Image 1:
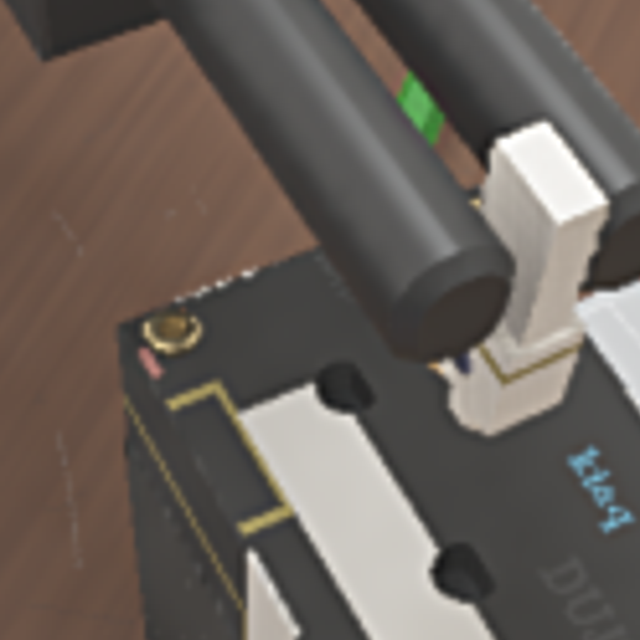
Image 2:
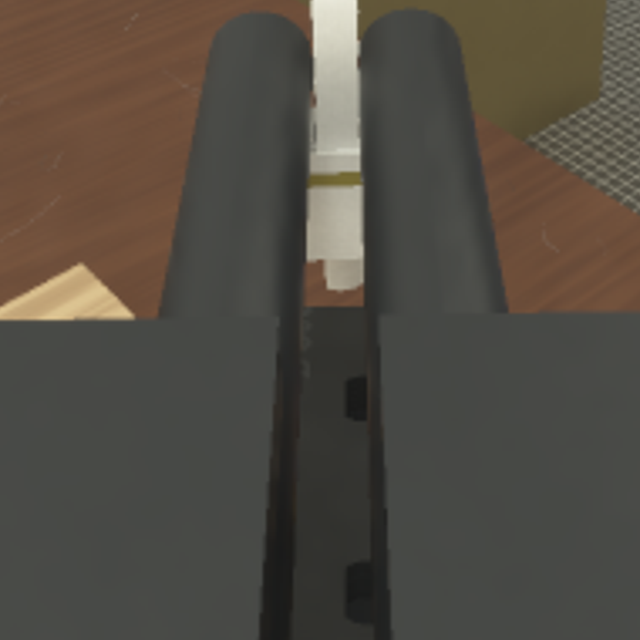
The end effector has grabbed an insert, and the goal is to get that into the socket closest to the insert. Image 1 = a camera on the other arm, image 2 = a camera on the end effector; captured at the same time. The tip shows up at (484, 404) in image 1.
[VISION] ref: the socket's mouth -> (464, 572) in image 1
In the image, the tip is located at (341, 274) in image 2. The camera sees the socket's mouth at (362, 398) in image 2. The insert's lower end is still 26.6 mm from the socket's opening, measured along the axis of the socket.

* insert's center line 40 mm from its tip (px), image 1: (548, 185)
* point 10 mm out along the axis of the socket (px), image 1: (472, 528)
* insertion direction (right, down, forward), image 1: [0.03, 0.54, 0.84]
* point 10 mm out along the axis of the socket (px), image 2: (361, 344)
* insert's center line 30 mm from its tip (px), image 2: (335, 67)
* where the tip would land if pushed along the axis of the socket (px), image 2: (345, 426)
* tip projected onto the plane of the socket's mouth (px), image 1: (462, 531)

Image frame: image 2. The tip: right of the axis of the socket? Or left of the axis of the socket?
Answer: left

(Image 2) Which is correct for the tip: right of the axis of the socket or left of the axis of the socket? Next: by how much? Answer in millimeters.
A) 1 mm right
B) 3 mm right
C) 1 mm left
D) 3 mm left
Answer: D

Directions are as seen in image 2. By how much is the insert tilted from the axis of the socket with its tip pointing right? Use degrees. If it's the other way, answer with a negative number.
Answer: 0

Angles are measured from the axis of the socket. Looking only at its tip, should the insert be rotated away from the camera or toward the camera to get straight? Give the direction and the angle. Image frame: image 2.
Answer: Away from the camera, 6°

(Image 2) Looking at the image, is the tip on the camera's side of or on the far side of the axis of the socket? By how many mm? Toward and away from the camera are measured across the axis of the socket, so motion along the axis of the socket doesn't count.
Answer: camera's side, 5 mm

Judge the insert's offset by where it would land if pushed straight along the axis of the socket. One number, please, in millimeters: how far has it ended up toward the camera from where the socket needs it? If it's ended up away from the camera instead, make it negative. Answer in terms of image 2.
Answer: +5 mm
